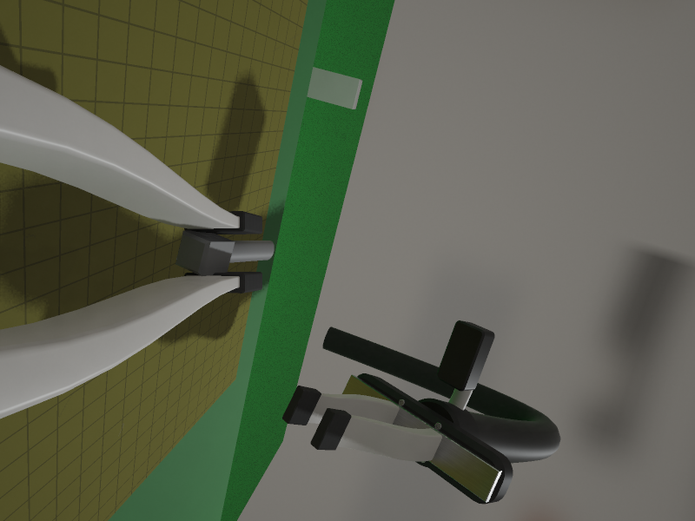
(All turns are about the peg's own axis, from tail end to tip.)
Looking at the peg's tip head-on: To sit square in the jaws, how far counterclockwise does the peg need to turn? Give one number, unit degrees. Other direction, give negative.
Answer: -19
